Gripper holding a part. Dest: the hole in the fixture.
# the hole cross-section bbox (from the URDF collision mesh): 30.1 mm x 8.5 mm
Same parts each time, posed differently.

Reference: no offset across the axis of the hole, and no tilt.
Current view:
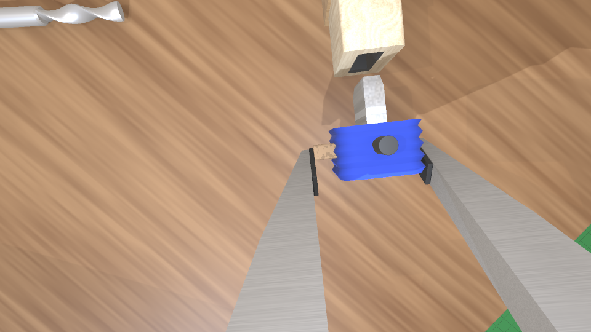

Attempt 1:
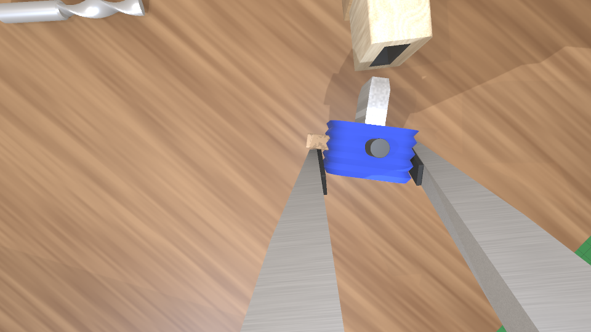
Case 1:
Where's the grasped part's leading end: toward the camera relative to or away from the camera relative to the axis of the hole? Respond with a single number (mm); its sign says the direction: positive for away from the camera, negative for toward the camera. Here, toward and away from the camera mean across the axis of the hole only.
-3.8

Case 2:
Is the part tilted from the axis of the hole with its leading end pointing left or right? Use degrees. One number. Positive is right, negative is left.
13

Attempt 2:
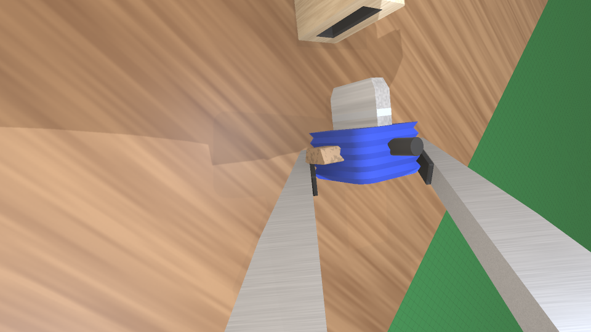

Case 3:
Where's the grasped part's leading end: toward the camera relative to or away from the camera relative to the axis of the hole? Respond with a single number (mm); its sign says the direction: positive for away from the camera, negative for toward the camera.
1.3

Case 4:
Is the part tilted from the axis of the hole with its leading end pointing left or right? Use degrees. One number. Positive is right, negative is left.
0

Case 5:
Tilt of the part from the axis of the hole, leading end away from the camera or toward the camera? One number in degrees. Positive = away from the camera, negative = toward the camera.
-3

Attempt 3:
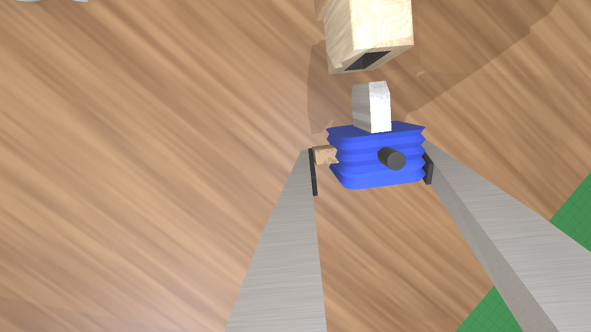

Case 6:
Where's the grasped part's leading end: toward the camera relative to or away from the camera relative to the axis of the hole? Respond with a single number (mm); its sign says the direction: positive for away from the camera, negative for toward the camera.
-2.0

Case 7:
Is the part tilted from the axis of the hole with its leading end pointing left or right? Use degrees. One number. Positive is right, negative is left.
2

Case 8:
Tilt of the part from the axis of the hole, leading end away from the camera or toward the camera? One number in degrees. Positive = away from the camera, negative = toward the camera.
-7

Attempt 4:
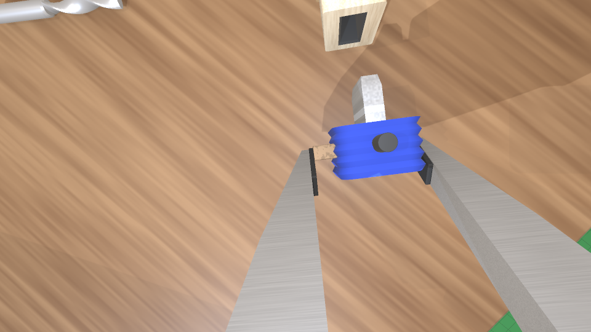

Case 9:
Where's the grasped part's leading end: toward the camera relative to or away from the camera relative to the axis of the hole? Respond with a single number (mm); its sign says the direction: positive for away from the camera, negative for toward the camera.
6.2

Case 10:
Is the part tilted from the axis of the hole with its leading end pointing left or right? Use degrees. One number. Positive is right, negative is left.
0

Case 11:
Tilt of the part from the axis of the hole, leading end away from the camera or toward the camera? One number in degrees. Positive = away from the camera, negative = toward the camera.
0

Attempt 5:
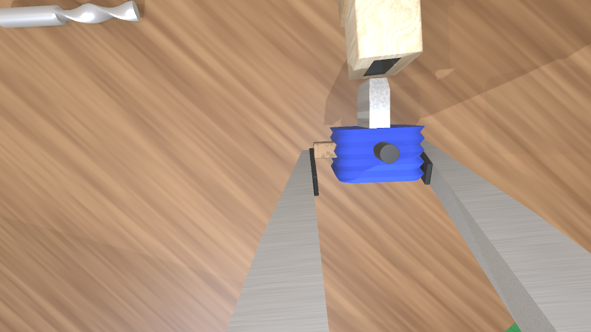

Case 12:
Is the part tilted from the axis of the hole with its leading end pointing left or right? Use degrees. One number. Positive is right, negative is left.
4

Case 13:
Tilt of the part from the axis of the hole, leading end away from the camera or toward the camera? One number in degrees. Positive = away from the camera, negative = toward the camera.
-3

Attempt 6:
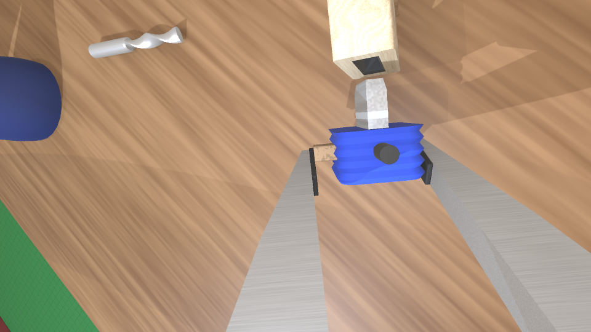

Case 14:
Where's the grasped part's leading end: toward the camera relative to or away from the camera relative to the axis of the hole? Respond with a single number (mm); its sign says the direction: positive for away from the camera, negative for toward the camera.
-1.7

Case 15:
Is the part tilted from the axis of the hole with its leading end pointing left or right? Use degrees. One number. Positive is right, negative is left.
2

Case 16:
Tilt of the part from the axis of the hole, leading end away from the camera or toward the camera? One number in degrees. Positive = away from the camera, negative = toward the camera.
-5

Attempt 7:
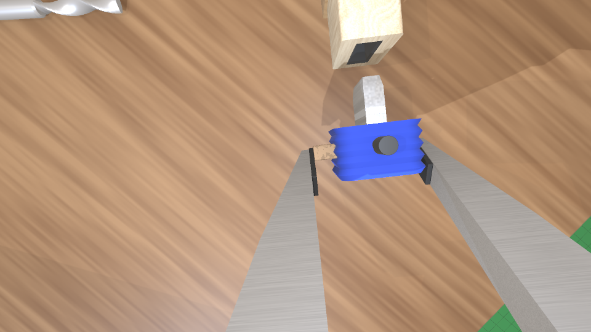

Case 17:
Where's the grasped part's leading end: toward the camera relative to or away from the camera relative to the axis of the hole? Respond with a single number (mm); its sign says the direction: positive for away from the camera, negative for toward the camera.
0.2

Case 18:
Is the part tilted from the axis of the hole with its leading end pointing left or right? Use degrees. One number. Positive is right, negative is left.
0
